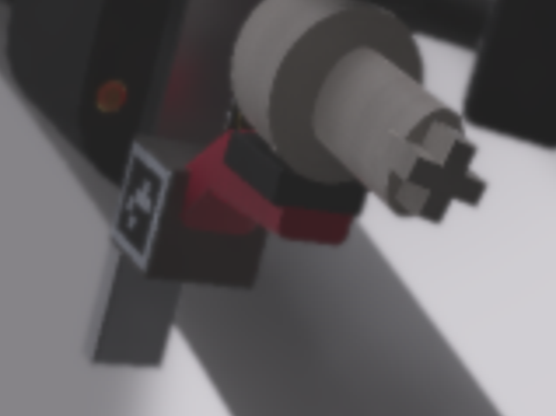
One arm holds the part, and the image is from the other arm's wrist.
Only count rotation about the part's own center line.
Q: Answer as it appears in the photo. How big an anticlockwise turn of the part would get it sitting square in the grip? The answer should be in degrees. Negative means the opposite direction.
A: 10
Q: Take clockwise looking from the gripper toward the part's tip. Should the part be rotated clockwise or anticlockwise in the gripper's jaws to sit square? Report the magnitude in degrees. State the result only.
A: Clockwise, 10 degrees
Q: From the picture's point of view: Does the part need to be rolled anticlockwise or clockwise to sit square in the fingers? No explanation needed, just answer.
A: Anticlockwise
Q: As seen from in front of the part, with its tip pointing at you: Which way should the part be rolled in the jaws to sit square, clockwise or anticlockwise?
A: Anticlockwise
